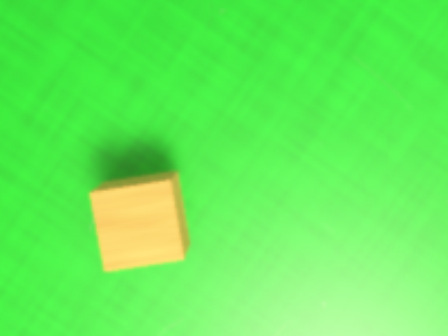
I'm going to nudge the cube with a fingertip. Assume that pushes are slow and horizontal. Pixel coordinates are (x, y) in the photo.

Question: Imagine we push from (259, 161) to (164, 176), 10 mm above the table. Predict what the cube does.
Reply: It slides, and turns counterclockwise by about 35° (seen from above).

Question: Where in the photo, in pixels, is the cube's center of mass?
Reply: (142, 219)

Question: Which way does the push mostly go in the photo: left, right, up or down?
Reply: left
